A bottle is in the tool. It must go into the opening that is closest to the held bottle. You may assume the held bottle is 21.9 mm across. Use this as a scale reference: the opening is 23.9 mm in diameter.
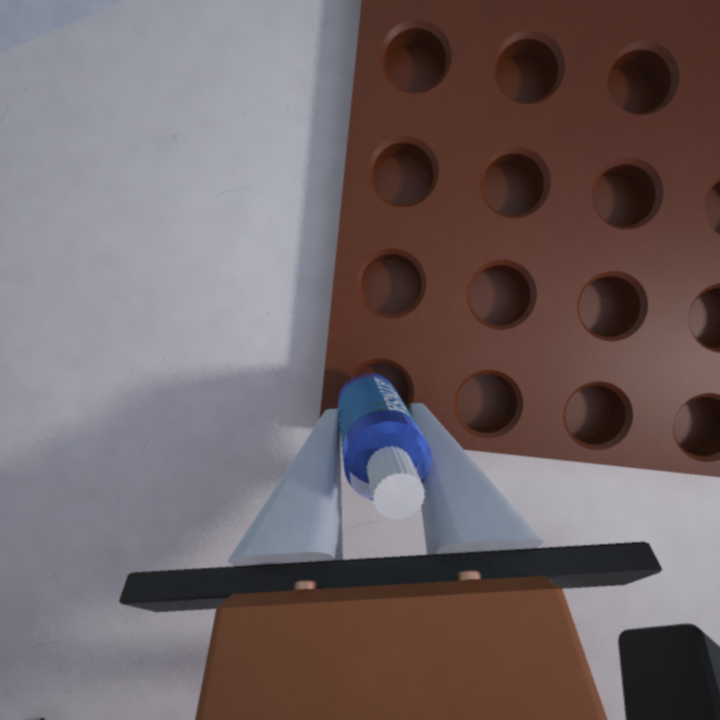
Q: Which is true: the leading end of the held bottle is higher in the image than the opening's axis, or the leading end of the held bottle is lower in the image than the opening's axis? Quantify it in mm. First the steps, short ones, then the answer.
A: Leading end at (367, 400), opening at (379, 392)
Gap along the axis ≈ 8.6 mm
Pushed straight in, it lands at (367, 396)
Its miss has a component of 4.3 px down in the image
Scale that way ≈ 2.51 px/mm
Offset = 4.3 / 2.51 = 1.7 mm
Answer: 1.7 mm lower

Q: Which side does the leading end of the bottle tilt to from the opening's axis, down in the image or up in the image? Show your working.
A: Leading end at (367, 400)
50 mm back along its center line: (390, 471)
If it were straight, that would be at (365, 433)
The difference has a component of 39.4 px down in the image
At about 4.22 px/mm, that's 39.4 / 4.22 = 9.3 mm
Its rear end leans asin(9.3 / 50) = 11° that way, so its leading end points up in the image
Answer: Up

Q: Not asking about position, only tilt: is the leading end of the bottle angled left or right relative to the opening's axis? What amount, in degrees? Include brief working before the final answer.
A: Leading end at (367, 400)
50 mm back along its center line: (390, 471)
If it were straight, that would be at (365, 433)
The difference has a component of 25.0 px right
At about 4.27 px/mm, that's 25.0 / 4.27 = 5.9 mm
Its rear end leans asin(5.9 / 50) = 7° that way, so its leading end points left
Answer: 7° left

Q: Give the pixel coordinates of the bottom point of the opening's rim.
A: (379, 422)

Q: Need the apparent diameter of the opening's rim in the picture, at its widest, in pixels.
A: 60

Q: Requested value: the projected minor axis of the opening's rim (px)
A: 59

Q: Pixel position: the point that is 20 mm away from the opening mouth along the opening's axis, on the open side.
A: (381, 400)

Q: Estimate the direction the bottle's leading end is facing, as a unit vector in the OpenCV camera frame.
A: [-0.10, -0.22, 0.97]
